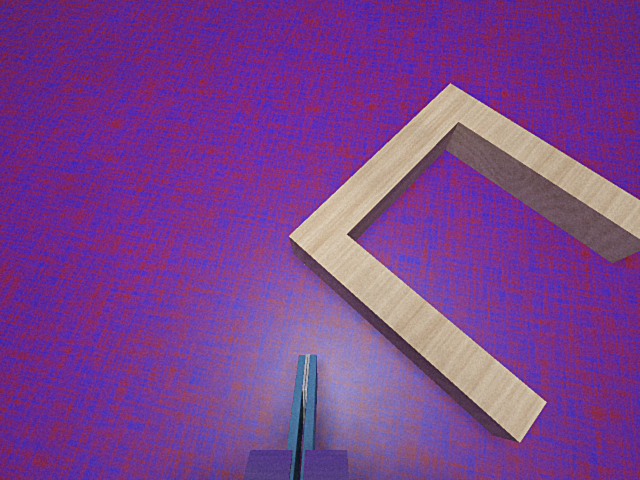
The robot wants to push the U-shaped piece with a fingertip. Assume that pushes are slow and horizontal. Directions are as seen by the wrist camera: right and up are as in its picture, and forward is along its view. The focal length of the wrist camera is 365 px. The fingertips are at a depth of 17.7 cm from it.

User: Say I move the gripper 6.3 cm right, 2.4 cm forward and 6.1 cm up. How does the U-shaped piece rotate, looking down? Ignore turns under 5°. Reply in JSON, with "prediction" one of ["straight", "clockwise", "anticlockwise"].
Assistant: {"prediction": "straight"}

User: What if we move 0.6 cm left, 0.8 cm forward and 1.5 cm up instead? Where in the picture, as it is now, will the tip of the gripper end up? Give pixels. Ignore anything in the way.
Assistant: (296, 333)

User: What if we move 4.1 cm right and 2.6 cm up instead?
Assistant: (392, 315)
